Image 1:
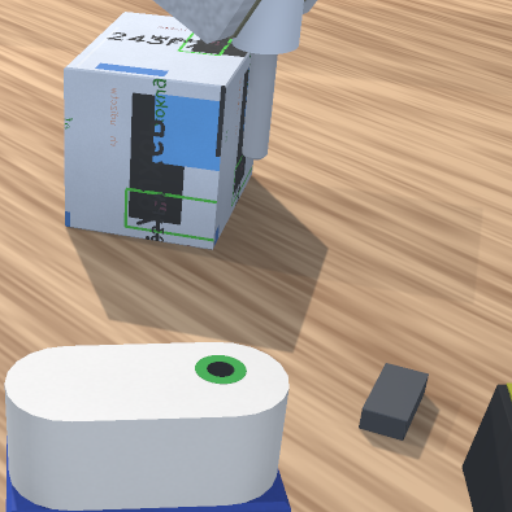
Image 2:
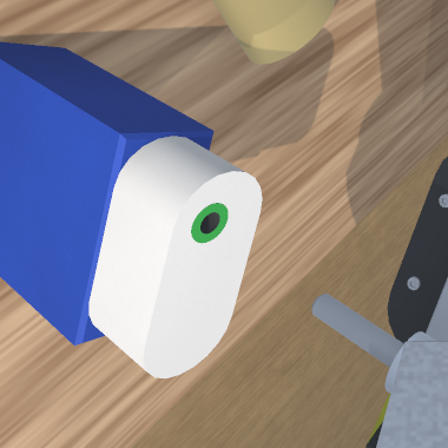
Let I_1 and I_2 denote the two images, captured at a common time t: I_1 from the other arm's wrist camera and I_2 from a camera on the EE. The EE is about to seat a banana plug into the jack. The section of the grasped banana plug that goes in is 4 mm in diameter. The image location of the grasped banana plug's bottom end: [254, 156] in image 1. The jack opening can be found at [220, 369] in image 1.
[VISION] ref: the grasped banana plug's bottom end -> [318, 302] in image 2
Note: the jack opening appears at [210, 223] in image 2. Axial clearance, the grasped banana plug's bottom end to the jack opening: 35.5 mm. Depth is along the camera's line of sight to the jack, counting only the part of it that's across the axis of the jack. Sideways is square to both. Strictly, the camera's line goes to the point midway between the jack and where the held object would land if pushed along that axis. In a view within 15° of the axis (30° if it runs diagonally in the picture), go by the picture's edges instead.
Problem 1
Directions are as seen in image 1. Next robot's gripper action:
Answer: Shift the banana plug 0.2 cm left and 0.9 cm closer to the camera. Then guide it straight in.
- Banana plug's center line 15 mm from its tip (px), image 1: [263, 63]
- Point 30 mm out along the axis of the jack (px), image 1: [235, 210]
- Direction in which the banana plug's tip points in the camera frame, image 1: [0.00, 0.80, 0.60]
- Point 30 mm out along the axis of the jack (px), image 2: [319, 294]
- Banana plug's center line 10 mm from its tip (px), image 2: [365, 334]
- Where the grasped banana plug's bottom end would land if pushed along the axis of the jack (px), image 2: [180, 211]
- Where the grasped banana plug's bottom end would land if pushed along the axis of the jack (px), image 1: [235, 343]
